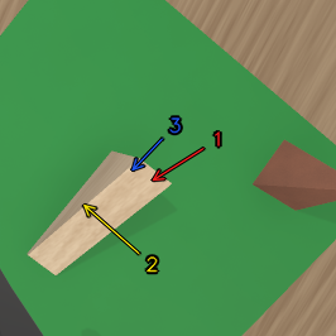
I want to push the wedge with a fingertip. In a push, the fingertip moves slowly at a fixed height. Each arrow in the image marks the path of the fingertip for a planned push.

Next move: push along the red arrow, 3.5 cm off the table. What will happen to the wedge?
It slides along with almost no turn.
